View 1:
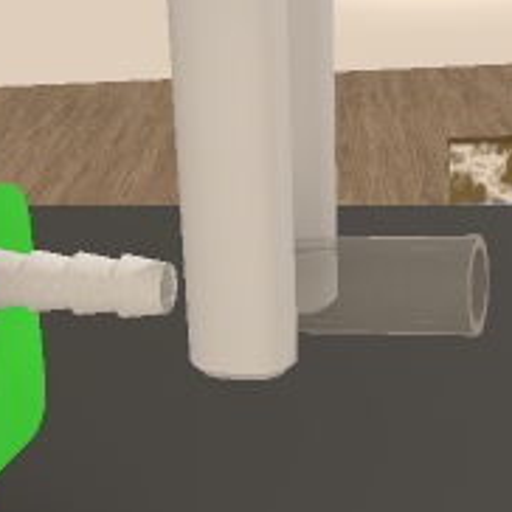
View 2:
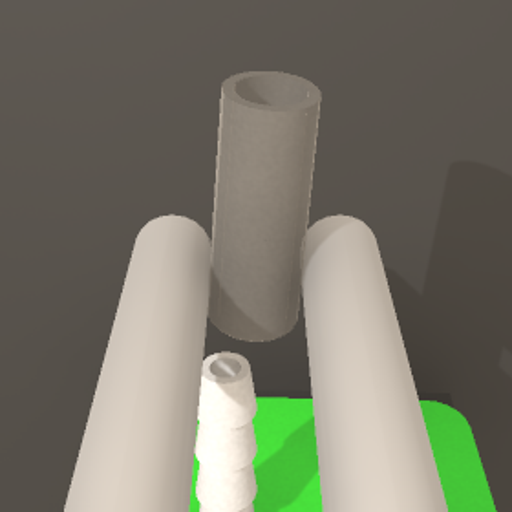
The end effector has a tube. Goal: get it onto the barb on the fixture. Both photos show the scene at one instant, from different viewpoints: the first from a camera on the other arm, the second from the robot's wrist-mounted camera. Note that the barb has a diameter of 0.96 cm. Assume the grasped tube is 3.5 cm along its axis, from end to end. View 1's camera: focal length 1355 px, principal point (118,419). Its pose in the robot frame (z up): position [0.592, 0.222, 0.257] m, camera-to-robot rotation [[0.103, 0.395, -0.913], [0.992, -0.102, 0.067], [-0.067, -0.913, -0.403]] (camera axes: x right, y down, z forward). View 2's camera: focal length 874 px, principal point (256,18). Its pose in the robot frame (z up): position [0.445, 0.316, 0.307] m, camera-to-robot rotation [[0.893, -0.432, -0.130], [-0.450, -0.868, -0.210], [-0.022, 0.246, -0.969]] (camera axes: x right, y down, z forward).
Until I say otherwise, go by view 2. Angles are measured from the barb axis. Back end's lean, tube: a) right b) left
a
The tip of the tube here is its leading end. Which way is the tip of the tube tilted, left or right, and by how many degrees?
Left, 4 degrees
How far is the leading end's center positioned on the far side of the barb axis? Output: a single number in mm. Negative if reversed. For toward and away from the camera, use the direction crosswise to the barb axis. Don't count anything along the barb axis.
-2.7
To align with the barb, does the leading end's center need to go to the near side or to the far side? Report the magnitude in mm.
2.7 mm to the far side
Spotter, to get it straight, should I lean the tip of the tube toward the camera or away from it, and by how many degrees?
Toward the camera, 5°
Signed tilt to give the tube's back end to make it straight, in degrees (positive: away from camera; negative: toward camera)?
+5°
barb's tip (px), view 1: (168,288)
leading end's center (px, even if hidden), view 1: (230,285)
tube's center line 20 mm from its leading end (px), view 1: (367,285)
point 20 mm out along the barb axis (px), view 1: (299,295)
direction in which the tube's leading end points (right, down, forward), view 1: [-0.90, -0.05, 0.44]
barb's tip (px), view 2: (225,367)
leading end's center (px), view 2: (252,312)
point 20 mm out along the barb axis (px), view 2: (224,247)
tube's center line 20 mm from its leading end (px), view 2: (262,190)
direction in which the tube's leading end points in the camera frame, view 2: [-0.07, 0.94, 0.32]
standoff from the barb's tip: 10.9 mm
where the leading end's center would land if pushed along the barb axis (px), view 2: (252,378)
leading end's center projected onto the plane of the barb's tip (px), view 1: (158,281)
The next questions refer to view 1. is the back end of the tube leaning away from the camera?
no
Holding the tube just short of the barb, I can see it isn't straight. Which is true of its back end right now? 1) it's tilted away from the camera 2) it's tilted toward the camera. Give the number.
2
